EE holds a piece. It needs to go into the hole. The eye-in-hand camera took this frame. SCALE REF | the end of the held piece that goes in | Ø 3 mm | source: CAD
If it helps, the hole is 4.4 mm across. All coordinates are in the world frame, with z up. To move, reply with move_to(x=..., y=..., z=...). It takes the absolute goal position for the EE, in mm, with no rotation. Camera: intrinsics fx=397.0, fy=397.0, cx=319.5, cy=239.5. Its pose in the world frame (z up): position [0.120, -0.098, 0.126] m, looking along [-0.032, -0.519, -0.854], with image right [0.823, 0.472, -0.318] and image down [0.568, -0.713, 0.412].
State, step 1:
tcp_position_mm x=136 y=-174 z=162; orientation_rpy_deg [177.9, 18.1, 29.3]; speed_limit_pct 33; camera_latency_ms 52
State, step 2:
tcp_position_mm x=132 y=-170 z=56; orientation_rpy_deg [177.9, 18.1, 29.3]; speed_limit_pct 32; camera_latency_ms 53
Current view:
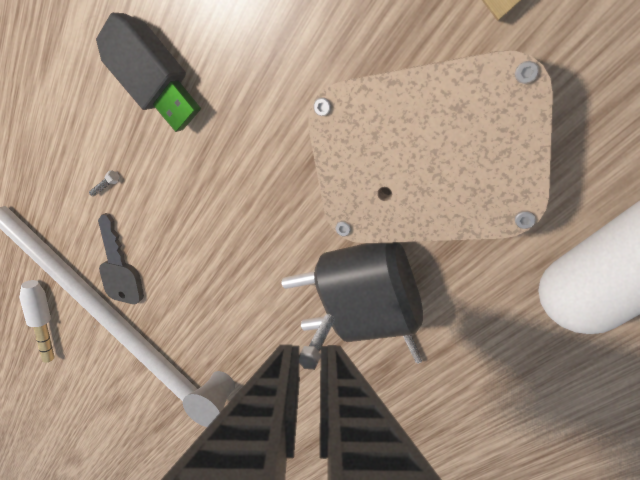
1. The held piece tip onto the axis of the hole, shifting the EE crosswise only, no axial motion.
move_to(x=125, y=-142, z=56)
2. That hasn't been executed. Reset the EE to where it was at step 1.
move_to(x=136, y=-174, z=162)
